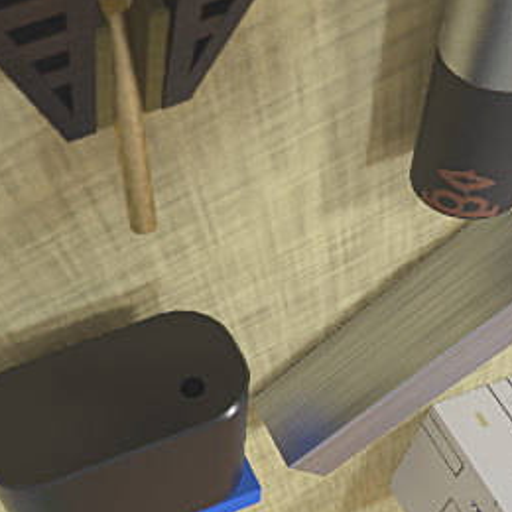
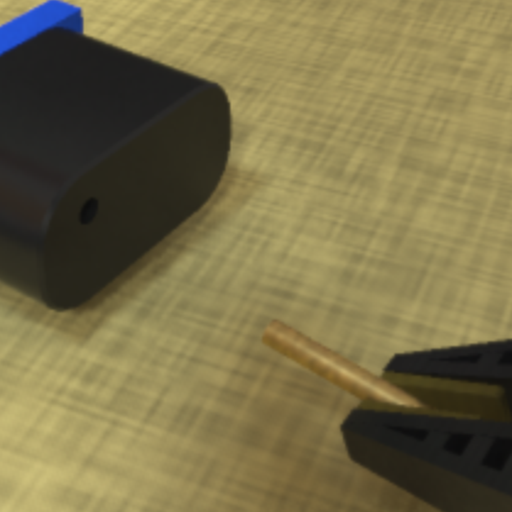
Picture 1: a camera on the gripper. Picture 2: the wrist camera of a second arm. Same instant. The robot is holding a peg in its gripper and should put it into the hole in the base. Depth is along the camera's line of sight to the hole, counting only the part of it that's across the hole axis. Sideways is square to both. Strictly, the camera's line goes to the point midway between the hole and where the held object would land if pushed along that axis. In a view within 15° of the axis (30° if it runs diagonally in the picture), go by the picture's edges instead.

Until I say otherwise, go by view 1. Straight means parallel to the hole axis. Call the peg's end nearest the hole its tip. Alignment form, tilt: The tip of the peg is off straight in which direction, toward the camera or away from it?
The tip is off straight by 5° toward the camera.
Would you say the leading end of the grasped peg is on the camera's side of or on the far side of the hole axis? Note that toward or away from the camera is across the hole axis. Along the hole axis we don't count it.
far side
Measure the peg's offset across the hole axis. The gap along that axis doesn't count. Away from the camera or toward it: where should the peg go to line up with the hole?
Toward it
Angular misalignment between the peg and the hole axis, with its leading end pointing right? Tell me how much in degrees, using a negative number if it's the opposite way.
+2
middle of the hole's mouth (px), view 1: (192, 387)
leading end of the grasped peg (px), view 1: (143, 225)
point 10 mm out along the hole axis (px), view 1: (190, 355)
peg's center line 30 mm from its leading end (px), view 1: (113, 24)
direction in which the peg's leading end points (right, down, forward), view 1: [0.09, 0.54, 0.83]
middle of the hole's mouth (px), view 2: (88, 211)
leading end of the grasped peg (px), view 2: (269, 331)
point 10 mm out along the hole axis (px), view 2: (138, 234)
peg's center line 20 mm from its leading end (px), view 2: (386, 397)
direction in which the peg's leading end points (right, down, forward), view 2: [-0.82, -0.37, 0.44]
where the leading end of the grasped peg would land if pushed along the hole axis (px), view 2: (102, 250)
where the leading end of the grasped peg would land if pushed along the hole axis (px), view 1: (157, 351)
